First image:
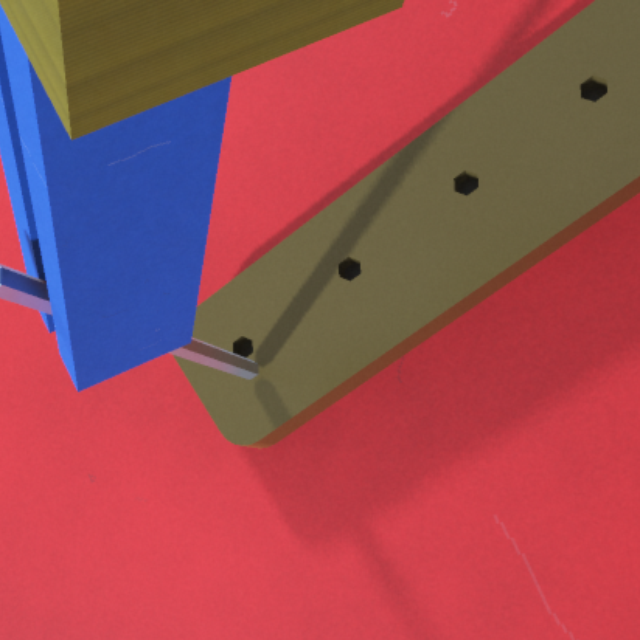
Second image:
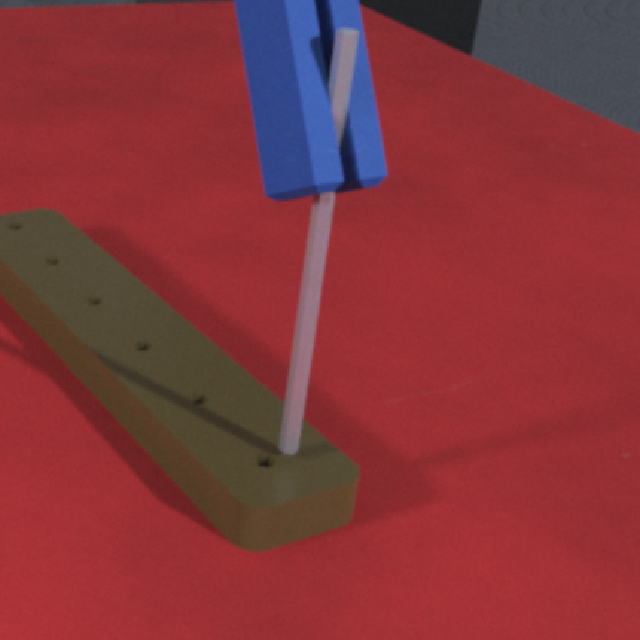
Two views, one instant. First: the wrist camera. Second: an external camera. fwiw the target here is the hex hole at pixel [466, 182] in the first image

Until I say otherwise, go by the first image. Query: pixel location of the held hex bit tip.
(250, 369)
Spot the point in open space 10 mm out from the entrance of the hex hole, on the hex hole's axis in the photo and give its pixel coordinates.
(456, 162)
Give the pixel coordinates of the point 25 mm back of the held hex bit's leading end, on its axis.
(190, 348)
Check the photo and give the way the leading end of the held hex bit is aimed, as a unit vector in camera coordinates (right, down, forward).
[0.44, 0.07, 0.90]
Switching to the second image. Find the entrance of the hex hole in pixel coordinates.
(142, 346)
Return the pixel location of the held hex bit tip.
(288, 450)
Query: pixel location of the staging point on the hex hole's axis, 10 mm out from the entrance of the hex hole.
(146, 302)
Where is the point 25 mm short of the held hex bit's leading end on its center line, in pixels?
(306, 322)
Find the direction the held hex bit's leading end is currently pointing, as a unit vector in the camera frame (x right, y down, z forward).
[-0.04, 0.92, 0.39]
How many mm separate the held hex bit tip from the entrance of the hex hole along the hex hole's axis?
1.4 mm
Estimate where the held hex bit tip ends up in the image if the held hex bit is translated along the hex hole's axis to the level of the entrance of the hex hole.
(287, 457)
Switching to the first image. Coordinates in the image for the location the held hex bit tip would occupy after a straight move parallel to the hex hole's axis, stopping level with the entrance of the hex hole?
(253, 370)
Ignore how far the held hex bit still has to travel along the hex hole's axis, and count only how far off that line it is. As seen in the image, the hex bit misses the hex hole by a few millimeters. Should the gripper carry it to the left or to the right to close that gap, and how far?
To the right, 33.2 mm
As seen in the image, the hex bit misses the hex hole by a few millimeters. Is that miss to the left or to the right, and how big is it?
To the left, 33.2 mm
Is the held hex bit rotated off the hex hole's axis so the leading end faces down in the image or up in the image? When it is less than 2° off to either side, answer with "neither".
neither
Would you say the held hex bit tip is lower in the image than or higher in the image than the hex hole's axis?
Lower
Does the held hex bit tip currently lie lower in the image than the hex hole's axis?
Yes
